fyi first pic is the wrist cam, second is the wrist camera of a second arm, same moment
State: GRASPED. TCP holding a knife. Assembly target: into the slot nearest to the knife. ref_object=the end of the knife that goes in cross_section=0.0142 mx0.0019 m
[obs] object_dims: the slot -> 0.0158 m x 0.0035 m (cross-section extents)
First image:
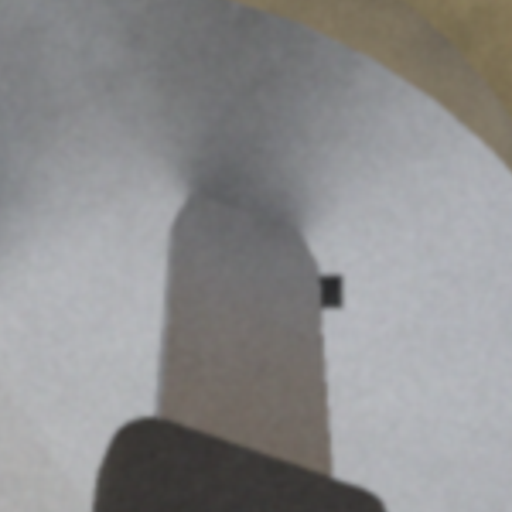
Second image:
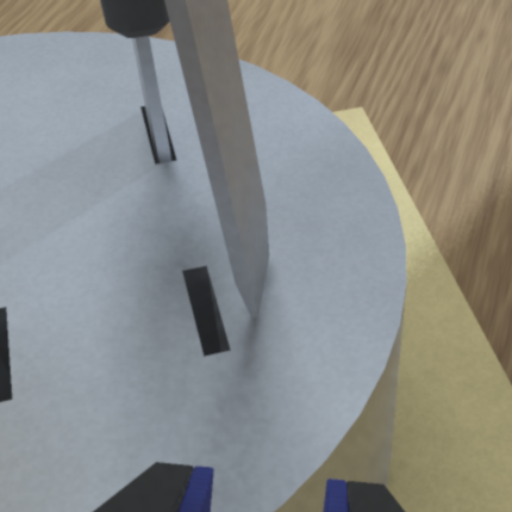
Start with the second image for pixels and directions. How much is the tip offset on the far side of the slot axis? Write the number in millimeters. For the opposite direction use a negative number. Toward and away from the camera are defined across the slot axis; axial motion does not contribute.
2.7
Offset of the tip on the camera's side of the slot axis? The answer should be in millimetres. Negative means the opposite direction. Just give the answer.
-2.7
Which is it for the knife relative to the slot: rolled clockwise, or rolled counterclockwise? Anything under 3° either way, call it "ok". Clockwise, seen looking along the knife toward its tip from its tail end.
clockwise
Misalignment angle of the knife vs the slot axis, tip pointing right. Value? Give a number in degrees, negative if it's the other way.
4.6
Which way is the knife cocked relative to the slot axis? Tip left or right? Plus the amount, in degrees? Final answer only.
right, 4.6°
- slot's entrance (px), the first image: (263, 292)
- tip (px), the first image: (244, 216)
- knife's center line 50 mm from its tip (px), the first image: (243, 462)
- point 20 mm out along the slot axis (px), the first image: (265, 366)
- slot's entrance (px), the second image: (205, 308)
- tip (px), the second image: (260, 285)
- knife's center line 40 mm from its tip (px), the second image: (200, 8)
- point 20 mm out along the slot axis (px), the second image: (184, 190)
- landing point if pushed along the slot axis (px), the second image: (260, 286)
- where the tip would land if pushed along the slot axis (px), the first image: (244, 215)
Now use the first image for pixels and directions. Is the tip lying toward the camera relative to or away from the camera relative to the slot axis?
toward
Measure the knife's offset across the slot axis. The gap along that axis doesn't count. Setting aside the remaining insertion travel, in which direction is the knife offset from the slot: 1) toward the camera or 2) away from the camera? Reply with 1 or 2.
1
